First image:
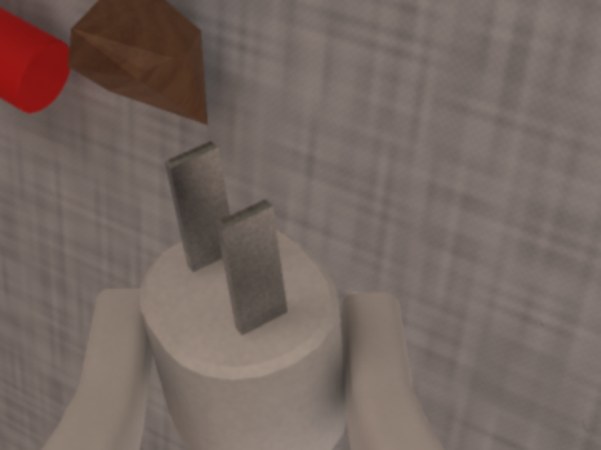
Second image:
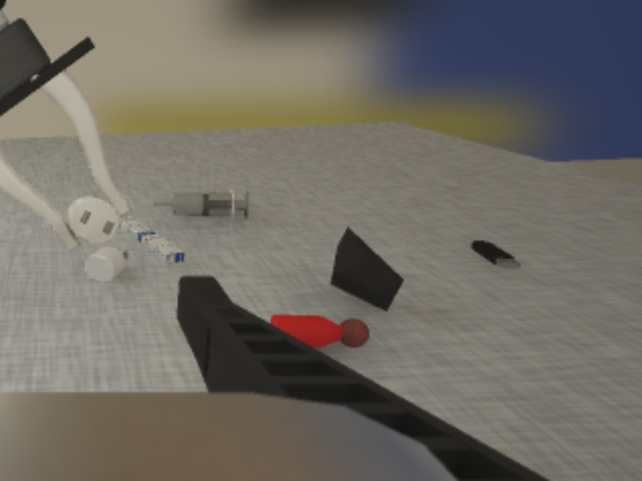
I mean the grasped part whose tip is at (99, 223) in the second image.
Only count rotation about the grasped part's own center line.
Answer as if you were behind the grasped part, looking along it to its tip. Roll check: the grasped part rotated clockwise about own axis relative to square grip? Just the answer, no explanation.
Yes

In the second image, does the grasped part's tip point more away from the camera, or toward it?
Toward
